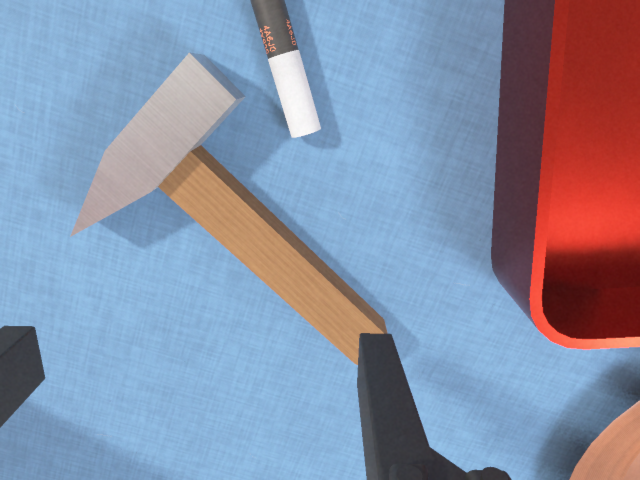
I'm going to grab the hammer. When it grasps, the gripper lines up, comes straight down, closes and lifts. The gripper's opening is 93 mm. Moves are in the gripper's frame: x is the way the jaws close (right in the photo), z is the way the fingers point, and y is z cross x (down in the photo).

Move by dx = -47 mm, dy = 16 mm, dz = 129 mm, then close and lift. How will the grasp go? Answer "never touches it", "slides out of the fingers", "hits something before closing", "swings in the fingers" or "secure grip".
hits something before closing
